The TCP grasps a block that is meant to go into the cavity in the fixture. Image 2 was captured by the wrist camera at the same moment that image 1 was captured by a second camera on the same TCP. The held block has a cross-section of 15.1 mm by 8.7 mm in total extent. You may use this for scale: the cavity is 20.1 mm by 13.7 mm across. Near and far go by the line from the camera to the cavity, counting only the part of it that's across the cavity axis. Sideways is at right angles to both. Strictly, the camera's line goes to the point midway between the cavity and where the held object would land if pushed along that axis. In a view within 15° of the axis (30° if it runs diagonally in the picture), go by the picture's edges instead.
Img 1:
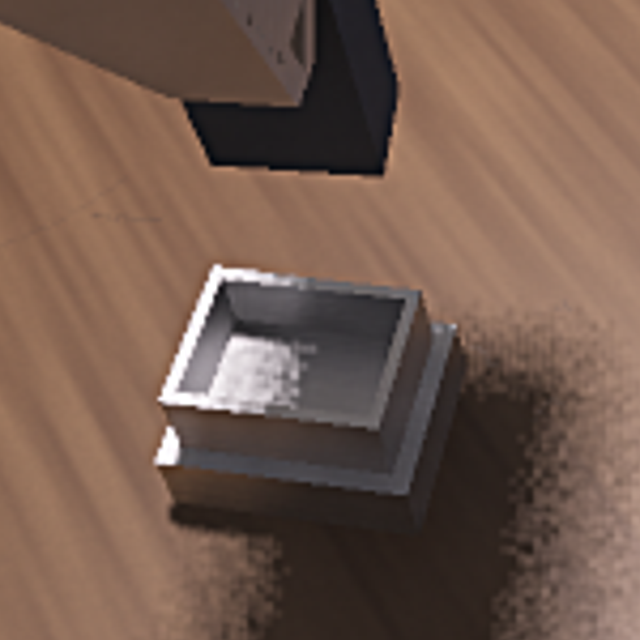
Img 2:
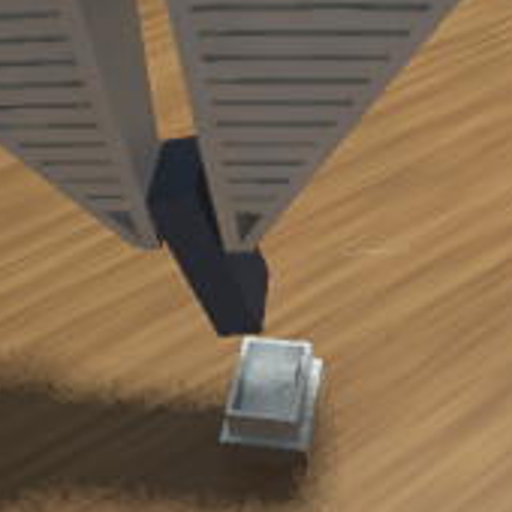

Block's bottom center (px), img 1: (306, 126)
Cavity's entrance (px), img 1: (292, 344)
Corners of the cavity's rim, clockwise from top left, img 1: (221, 278), (406, 299), (369, 416), (175, 391)
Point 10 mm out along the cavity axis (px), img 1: (272, 287)
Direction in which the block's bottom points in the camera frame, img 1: [0.02, 0.54, 0.84]
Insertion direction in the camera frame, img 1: [0.07, 0.70, 0.71]
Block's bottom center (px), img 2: (245, 304)
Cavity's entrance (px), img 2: (269, 377)
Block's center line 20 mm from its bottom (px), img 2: (210, 235)
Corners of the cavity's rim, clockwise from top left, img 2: (248, 341), (305, 346), (291, 416), (231, 409)
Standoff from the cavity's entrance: 0.0358 m
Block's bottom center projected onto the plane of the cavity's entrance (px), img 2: (261, 408)
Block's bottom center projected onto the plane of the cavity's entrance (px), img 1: (376, 355)
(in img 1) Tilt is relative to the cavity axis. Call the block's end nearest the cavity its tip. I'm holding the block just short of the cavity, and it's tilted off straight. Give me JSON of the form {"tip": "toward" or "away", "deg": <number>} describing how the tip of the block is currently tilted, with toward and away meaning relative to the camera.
{"tip": "away", "deg": 12}
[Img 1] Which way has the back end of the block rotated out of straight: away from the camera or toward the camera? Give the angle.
Toward the camera, 12°
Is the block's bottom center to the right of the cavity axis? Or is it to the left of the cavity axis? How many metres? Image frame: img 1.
Right, 0.0074 m
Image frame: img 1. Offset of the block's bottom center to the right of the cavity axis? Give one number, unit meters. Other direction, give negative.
0.0074
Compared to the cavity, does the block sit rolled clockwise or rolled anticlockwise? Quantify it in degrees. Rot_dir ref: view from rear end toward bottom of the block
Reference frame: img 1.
Anticlockwise, 5 deg
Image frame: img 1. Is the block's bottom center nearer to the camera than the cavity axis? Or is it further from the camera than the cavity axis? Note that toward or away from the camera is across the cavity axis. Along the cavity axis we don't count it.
Nearer
